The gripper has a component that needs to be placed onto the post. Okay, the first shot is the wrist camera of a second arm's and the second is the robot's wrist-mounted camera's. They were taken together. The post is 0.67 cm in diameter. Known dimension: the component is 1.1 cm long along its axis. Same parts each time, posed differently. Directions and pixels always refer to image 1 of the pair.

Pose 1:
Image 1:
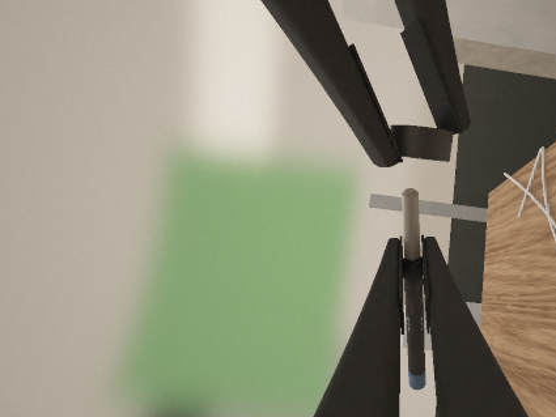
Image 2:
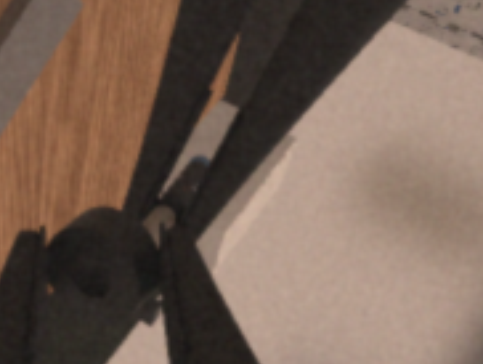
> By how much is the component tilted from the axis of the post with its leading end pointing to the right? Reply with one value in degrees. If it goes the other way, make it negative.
-9
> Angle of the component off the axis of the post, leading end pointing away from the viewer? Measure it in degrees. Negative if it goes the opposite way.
-19
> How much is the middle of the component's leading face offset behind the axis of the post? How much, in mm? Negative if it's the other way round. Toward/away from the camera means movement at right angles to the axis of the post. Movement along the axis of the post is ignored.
-1

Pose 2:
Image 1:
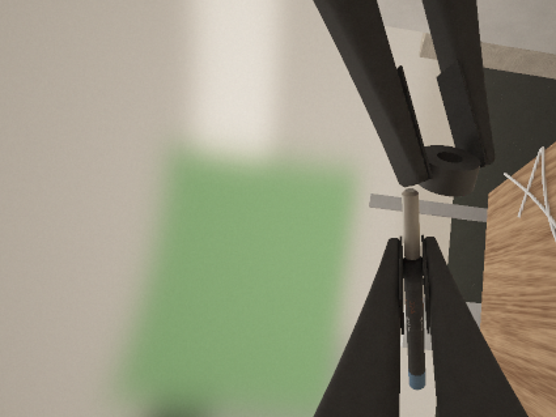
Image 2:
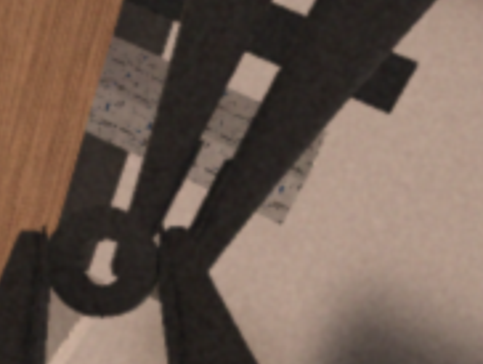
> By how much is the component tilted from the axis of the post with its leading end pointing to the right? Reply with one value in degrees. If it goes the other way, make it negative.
-11
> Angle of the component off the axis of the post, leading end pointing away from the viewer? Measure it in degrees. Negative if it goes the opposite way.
+4
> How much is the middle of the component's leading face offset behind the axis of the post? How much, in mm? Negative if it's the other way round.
+1

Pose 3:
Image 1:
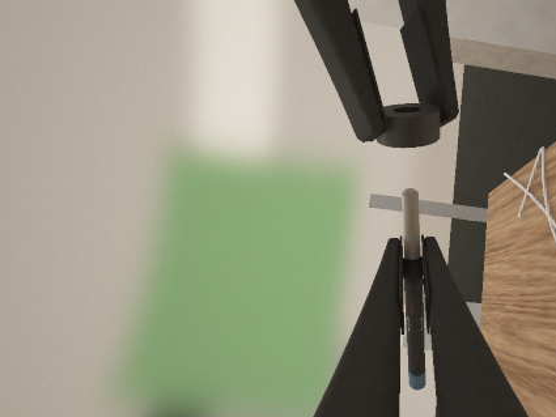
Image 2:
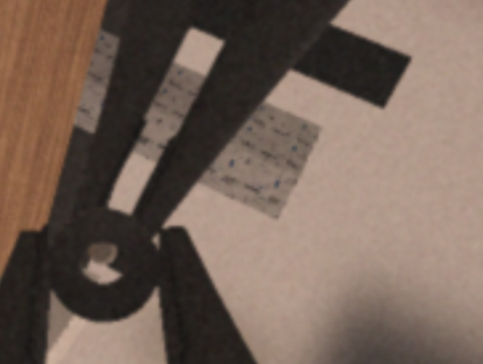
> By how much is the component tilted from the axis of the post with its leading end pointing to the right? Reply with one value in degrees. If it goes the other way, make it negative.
0
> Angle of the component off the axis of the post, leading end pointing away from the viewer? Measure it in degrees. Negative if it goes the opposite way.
0
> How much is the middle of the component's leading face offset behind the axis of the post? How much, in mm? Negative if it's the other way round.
0

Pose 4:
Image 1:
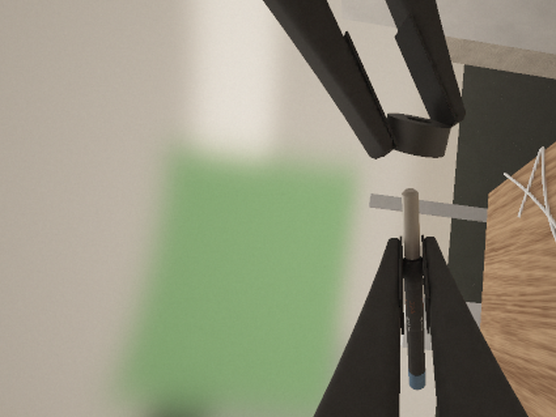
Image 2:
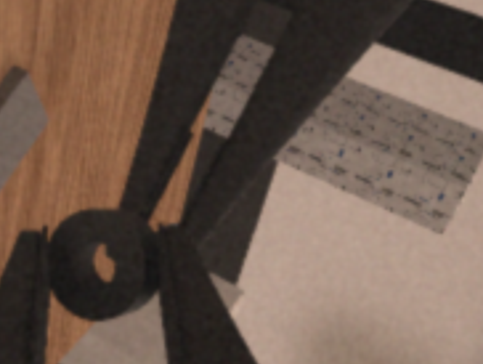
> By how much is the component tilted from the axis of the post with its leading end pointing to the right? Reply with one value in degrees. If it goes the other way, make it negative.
-14
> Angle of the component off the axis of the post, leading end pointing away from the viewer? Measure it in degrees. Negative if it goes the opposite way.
-6
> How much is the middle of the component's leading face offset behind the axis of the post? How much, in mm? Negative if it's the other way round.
-2

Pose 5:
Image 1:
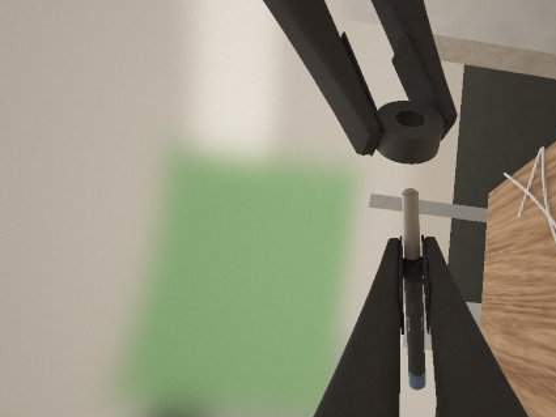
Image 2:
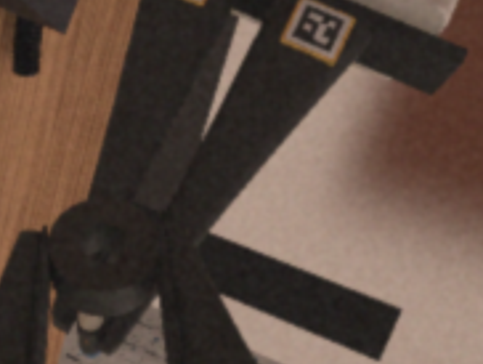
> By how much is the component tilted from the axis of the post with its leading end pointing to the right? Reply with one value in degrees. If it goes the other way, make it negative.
-9
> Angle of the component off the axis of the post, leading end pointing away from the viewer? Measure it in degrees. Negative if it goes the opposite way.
+20
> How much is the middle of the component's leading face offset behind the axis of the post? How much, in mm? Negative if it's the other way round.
-4

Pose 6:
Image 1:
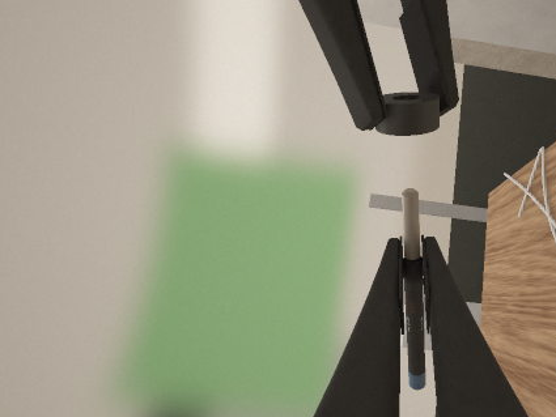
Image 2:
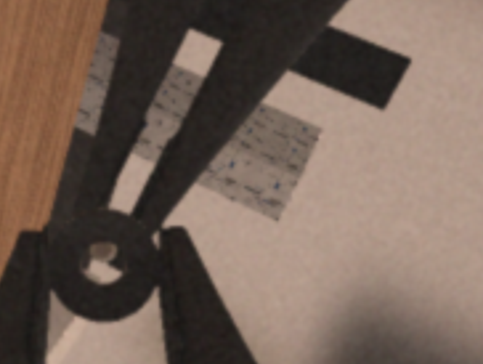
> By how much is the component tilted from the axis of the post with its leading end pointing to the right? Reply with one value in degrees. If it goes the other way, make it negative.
0
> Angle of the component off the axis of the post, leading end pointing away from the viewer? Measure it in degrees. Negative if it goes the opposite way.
0
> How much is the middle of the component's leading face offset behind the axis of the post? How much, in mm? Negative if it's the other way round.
0
